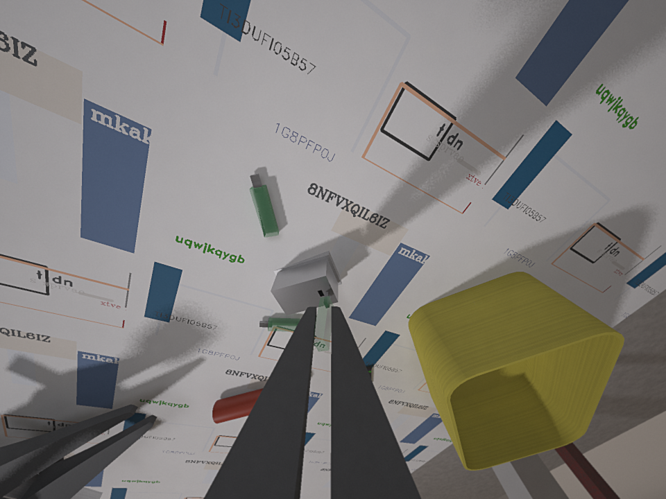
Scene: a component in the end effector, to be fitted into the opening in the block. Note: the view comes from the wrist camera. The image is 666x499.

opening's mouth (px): (321, 293)
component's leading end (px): (328, 294)
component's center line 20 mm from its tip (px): (324, 317)
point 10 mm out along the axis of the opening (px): (320, 304)
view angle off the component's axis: 43 degrees
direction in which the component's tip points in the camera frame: [0.08, -0.52, 0.85]
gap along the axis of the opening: 0.2 mm
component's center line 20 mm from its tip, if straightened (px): (327, 317)
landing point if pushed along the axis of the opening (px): (328, 293)
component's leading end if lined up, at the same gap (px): (320, 293)
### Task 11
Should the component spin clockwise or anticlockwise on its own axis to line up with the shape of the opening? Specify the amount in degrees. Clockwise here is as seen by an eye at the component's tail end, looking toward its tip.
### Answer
Hard to tell from this view: probably between 13 degrees clockwise and 30 degrees anticlockwise. A closer look or another angle would help.
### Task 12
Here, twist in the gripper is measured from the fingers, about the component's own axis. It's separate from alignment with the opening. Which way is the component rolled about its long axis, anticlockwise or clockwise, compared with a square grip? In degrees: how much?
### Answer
Can't tell exactly from this view: somewhere between 14 degrees clockwise and 29 degrees anticlockwise. I'd look again from closer, or from another side.
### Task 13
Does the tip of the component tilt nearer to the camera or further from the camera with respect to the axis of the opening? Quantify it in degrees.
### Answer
1 degree nearer
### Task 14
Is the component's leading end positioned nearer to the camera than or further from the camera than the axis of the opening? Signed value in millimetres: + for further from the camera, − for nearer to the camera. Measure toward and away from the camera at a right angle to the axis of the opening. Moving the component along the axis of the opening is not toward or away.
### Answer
0.1
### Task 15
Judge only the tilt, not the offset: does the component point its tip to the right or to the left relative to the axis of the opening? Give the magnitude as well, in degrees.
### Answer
4 degrees right
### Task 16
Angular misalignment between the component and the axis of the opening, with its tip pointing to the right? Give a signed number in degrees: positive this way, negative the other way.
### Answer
4
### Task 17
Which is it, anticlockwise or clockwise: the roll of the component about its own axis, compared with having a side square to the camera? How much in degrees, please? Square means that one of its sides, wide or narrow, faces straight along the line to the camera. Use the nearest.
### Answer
Can't tell exactly from this view: somewhere between 7 degrees clockwise and 36 degrees anticlockwise. I'd look again from closer, or from another side.
